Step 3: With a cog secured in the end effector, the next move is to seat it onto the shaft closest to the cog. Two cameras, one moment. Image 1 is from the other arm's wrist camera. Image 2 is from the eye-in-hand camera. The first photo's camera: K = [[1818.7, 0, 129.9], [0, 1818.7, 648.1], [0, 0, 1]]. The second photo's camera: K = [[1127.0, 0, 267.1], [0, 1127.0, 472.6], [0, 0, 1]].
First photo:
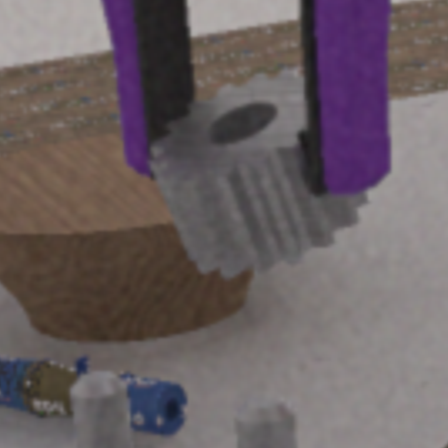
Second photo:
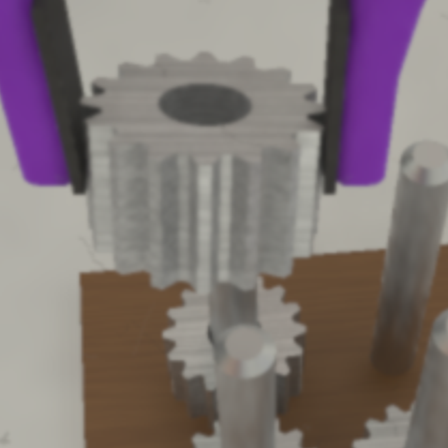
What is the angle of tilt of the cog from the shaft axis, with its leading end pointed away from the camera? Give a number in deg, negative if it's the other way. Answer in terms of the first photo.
14

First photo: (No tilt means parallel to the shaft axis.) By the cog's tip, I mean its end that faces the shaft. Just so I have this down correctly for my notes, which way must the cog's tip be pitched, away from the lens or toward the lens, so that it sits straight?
Toward

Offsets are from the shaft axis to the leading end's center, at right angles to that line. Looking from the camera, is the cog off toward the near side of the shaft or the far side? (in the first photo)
Near side

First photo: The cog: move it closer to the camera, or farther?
Farther

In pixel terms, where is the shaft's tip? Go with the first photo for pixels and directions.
(264, 401)

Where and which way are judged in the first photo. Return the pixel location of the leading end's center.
(278, 220)

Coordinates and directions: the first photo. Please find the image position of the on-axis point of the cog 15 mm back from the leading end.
(245, 134)

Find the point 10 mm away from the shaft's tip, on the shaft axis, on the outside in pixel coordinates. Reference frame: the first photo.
(259, 341)

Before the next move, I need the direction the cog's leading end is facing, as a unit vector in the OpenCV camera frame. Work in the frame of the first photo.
[0.37, 0.70, 0.62]

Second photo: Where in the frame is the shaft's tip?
(244, 344)

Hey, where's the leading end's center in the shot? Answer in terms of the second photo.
(203, 228)

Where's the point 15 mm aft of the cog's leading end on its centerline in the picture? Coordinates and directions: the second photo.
(204, 119)

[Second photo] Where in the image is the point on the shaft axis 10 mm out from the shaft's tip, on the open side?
(243, 307)

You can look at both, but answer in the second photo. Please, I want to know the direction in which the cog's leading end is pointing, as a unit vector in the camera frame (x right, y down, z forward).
[-0.05, 0.72, 0.69]

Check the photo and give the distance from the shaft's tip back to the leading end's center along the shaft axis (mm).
29.6 mm

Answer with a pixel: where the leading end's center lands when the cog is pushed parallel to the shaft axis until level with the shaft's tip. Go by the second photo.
(213, 350)

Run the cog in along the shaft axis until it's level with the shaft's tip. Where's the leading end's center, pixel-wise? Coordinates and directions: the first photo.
(291, 403)

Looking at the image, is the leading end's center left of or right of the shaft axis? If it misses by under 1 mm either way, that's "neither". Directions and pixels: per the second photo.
left

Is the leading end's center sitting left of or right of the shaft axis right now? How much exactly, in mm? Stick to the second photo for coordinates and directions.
left, 4.8 mm

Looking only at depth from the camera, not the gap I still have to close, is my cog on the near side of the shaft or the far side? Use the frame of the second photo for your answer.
It's on the near side.

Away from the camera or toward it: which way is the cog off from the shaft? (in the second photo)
toward
